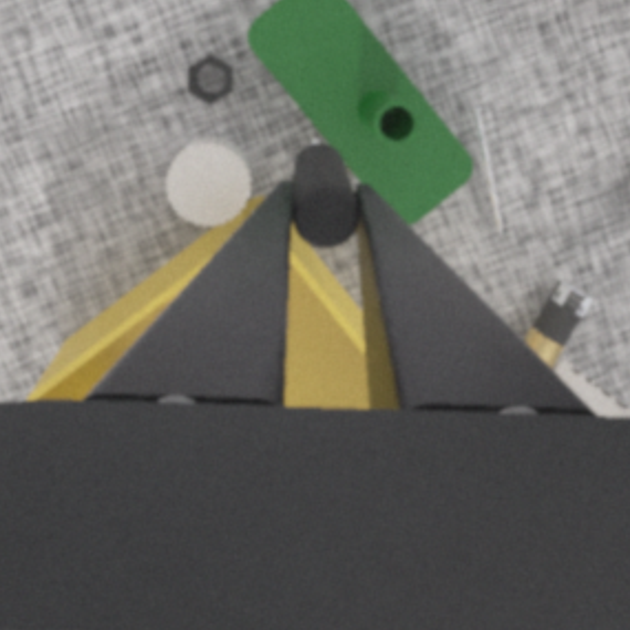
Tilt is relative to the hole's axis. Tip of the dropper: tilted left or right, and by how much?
Right by 2°

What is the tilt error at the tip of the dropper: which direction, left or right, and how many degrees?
Right, 2°

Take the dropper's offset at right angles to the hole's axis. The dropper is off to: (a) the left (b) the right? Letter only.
a

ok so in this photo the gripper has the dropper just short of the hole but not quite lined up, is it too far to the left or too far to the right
too far to the left

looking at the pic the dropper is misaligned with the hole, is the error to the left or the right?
to the left

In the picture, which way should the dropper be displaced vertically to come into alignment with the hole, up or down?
Up

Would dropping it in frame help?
No

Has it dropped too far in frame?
Yes
